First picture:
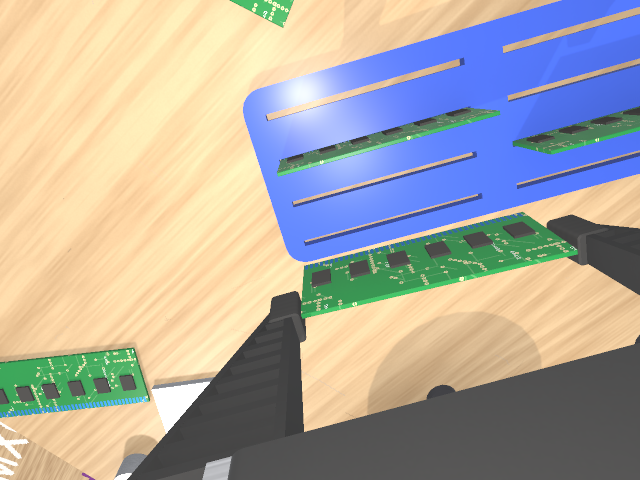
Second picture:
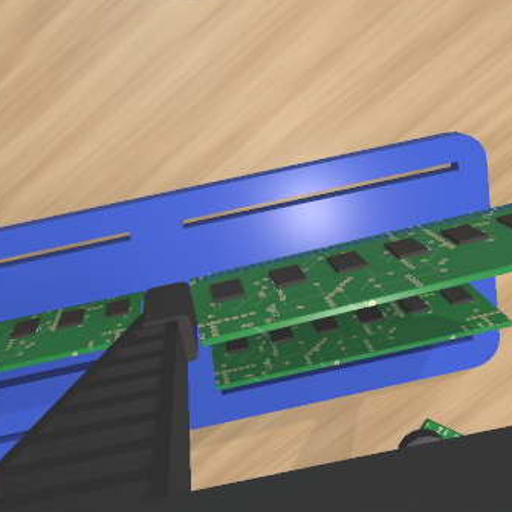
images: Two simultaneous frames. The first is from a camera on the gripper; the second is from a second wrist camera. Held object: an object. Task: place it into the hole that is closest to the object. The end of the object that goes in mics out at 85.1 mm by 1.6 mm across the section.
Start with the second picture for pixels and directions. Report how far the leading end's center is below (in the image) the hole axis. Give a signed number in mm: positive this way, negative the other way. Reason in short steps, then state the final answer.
Leading end at (355, 242), hole at (320, 195)
Gap along the axis ≈ 36.4 mm
Pushed straight in, it lands at (322, 203)
Its miss has a component of 8.3 px toward the bottom of the picture
Scale that way ≈ 3.16 px/mm
Offset = 8.3 / 3.16 = 2.6 mm
So: 2.6
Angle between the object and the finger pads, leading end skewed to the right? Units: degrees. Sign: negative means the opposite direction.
-4
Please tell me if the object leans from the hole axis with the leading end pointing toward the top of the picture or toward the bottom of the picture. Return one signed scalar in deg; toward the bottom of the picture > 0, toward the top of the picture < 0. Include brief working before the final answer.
Leading end at (355, 242)
30 mm back along its center line: (401, 284)
If it were straight, that would be at (395, 290)
The difference has a component of 6.5 px toward the top of the picture
At about 4.52 px/mm, that's 6.5 / 4.52 = 1.4 mm
Its rear end leans asin(1.4 / 30) = 3° that way, so its leading end points toward the bottom of the picture
So: 3
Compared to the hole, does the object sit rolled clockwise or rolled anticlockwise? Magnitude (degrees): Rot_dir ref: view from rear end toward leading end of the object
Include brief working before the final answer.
Across its leading end, its midline runs from (197, 279) to (507, 206)
Matched to the hole, that would run from (197, 279) to (507, 207)
So it's rolled about 0°
So: 0 deg
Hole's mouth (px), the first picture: (392, 219)
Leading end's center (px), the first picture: (410, 241)
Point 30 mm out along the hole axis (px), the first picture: (407, 241)
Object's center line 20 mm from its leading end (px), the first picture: (423, 264)
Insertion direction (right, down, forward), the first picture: [-0.04, -0.34, 0.94]
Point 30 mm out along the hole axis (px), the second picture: (347, 225)
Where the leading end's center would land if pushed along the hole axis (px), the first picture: (391, 214)
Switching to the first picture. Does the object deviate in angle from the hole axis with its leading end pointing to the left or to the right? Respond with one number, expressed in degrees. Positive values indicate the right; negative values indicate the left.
2
